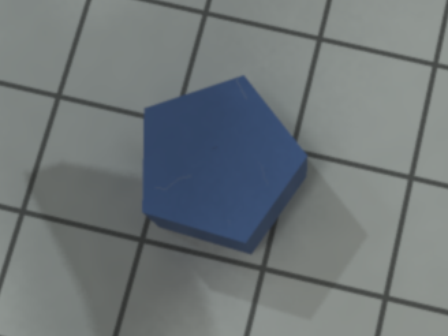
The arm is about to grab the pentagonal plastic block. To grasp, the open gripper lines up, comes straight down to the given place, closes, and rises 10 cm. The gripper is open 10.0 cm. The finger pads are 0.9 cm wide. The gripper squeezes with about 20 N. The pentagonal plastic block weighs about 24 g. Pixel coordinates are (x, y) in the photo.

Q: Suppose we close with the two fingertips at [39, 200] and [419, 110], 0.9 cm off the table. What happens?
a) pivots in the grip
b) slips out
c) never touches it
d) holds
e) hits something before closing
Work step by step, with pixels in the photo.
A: Way in: clear.
The fingers overlap it by 1.4 cm from their tips.
Width at the pads: 3.7 cm
Once gripped, the pads press on it about 20° from head-on.
Weight: about 24 g
Center of mass: [221, 168], 0.3 cm horizontally from the middle of where it's gripped
The pads can hold that.
Answer: d
